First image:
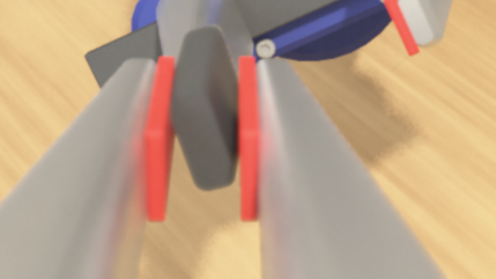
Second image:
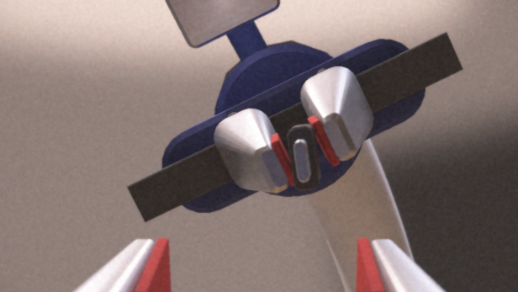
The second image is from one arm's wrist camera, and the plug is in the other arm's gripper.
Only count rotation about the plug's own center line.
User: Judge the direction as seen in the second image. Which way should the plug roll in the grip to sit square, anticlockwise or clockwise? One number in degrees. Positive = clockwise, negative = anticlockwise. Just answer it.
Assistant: -18

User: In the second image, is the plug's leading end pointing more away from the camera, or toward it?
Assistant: Toward

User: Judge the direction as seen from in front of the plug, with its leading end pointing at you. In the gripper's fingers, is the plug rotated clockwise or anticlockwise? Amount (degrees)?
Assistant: Clockwise, 18°

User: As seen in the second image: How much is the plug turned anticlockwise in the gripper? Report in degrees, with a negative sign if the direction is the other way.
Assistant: -18
